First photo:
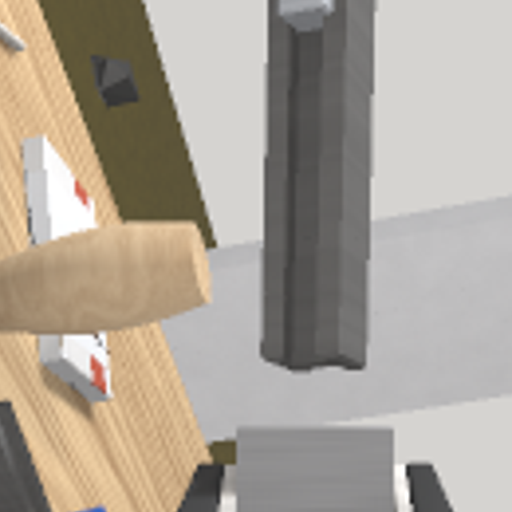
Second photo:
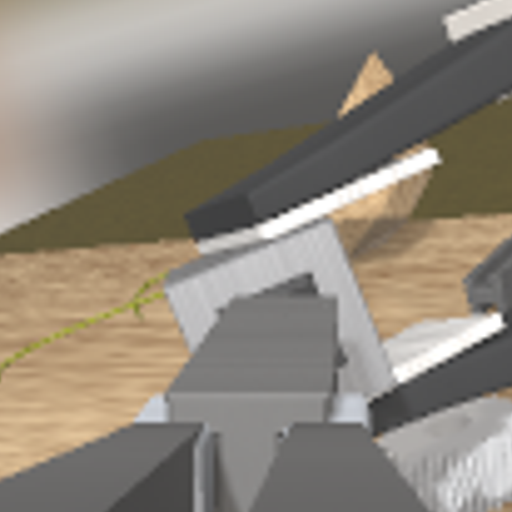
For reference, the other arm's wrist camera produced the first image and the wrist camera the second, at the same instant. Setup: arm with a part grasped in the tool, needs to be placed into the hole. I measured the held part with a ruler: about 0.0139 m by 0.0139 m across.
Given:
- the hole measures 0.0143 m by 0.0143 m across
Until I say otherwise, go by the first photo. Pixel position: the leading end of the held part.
(314, 365)
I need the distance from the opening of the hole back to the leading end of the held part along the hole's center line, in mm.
10.3
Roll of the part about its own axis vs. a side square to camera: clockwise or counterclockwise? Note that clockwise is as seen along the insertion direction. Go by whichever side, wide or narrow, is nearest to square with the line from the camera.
Clockwise
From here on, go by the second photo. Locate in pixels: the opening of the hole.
(282, 337)
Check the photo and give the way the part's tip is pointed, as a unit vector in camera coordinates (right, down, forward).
[0.00, -0.15, 0.99]
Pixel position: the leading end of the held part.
(286, 347)
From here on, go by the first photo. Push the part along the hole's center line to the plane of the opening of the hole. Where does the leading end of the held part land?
(314, 426)
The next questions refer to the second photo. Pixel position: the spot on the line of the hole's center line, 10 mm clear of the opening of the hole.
(286, 347)
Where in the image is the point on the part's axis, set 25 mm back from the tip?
(276, 381)
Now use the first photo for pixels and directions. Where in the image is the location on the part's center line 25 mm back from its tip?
(318, 217)
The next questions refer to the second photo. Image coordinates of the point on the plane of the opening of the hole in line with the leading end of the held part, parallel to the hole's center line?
(283, 337)
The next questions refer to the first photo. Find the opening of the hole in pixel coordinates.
(315, 426)
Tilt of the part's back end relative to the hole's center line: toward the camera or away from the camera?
Away
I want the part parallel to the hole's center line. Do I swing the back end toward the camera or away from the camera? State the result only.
Toward
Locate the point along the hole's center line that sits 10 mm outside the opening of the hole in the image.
(315, 367)
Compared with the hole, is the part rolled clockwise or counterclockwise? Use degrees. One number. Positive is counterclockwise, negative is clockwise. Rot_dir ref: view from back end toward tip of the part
-22
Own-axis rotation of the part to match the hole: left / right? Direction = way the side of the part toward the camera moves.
Right
